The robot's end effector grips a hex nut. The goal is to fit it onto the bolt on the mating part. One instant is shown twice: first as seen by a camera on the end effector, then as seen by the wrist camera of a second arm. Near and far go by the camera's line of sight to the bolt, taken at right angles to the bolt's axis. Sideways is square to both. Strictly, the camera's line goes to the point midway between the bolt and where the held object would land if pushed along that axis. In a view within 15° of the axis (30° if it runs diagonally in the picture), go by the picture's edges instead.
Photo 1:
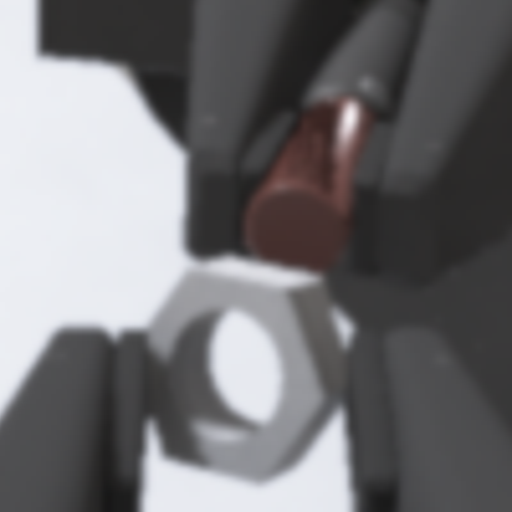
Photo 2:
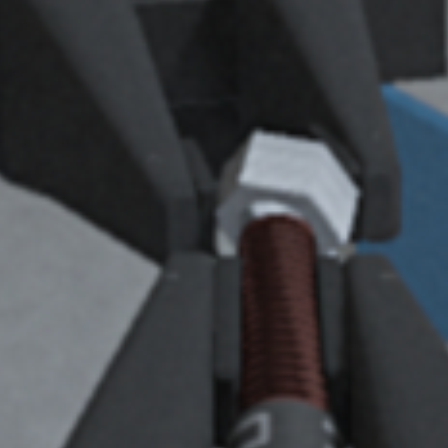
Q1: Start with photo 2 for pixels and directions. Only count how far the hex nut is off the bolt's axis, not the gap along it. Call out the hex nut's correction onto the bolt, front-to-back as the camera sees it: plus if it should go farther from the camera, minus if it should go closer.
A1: -5.7 mm
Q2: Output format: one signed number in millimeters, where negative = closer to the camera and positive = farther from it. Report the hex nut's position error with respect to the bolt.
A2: 5.7
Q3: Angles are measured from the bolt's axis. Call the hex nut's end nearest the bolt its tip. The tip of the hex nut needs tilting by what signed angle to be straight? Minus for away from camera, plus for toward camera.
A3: +15°
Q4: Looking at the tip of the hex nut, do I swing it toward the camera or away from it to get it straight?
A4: Toward
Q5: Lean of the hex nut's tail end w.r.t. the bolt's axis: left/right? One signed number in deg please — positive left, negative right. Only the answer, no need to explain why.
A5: -15
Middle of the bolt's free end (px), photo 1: [294, 233]
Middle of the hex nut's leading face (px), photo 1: [264, 359]
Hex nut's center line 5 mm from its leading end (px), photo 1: [234, 370]
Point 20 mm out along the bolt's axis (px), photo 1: [239, 348]
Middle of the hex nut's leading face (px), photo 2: [275, 230]
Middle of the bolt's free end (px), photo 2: [277, 244]
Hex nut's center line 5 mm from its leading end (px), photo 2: [286, 192]
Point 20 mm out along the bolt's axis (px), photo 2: [272, 126]
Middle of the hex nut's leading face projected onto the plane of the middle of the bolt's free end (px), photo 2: [278, 293]
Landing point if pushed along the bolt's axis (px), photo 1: [289, 304]
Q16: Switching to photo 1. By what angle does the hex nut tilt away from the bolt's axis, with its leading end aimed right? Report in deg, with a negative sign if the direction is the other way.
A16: 19
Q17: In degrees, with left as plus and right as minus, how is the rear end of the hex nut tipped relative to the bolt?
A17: +19°
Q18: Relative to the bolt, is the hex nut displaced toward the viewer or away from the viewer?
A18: Away from the viewer
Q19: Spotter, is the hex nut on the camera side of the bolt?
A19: No
